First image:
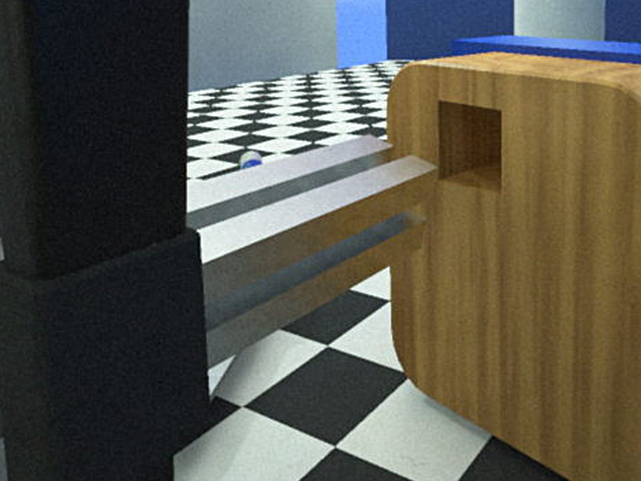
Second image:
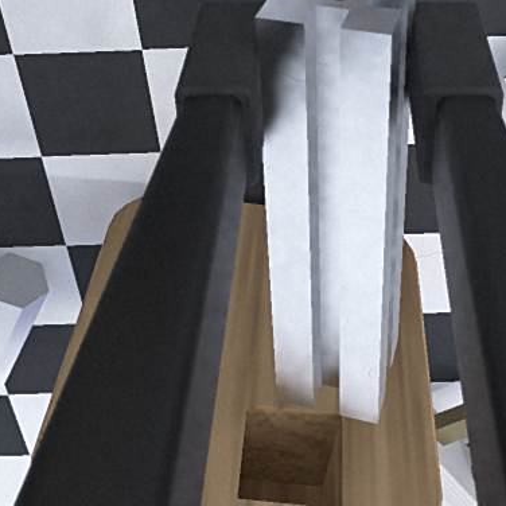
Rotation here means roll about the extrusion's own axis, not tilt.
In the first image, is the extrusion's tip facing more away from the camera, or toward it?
Away
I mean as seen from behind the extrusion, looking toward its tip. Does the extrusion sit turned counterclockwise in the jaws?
No
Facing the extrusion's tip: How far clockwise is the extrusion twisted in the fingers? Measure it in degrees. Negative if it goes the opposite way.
-14.6
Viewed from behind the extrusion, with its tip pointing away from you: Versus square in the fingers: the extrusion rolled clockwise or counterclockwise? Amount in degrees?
Clockwise, 14.6 degrees
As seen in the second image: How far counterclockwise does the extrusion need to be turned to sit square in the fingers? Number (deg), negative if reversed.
14.6
